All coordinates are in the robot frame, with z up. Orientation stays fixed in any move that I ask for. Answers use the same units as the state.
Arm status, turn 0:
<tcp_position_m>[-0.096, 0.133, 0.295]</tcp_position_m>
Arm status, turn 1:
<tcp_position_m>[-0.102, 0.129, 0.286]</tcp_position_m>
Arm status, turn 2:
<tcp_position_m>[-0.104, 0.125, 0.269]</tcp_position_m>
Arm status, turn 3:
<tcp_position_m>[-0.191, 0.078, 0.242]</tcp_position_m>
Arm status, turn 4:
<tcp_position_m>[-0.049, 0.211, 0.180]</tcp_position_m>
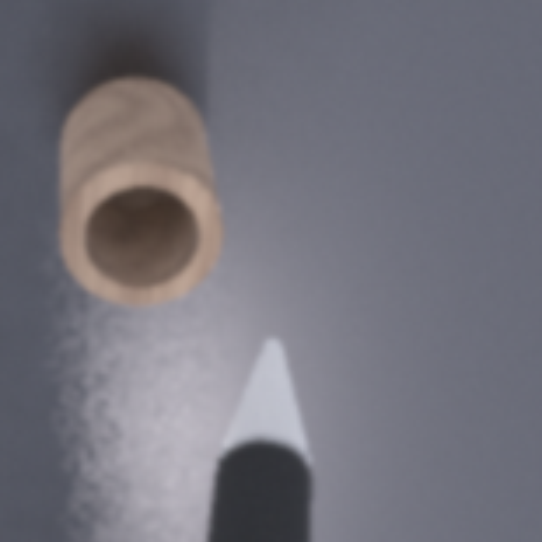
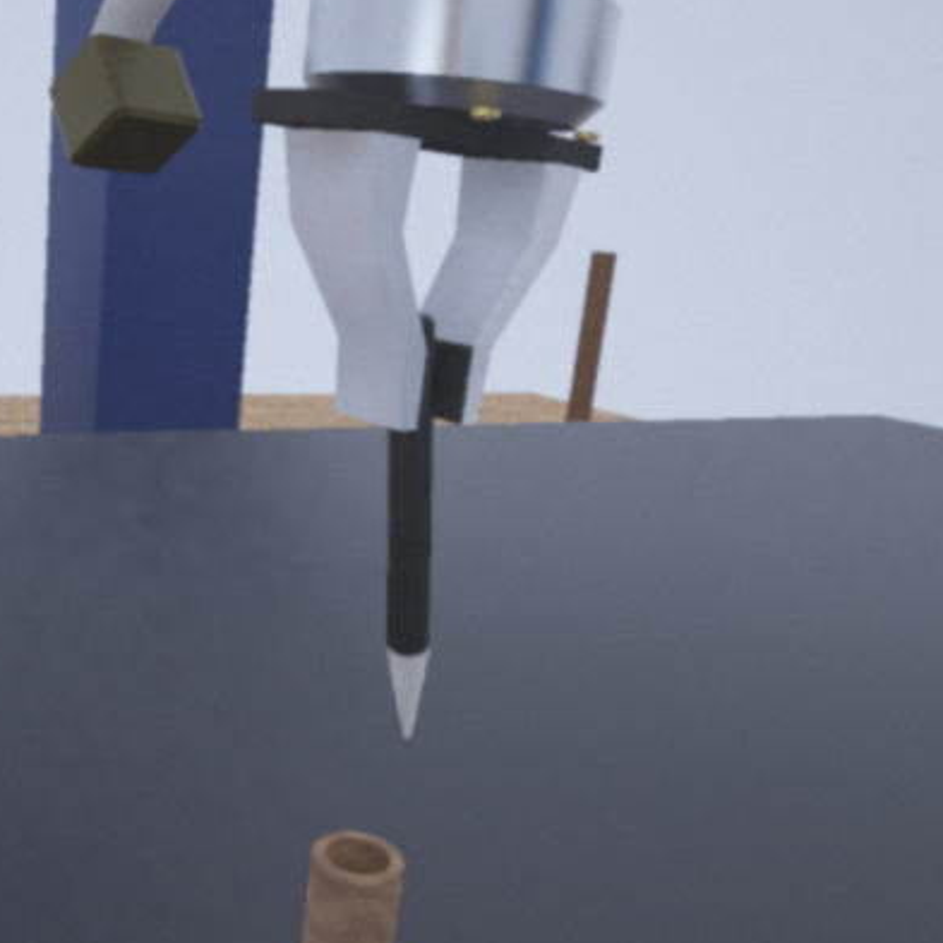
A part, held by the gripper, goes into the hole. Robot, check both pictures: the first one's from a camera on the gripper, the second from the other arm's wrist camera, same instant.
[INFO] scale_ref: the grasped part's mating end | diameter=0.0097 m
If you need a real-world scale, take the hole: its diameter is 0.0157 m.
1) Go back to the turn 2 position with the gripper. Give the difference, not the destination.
[-0.055, -0.086, 0.089]
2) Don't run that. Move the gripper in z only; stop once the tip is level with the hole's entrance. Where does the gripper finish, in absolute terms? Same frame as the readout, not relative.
[-0.049, 0.211, 0.153]
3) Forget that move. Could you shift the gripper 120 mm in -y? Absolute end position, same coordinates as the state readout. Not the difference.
[-0.049, 0.091, 0.180]
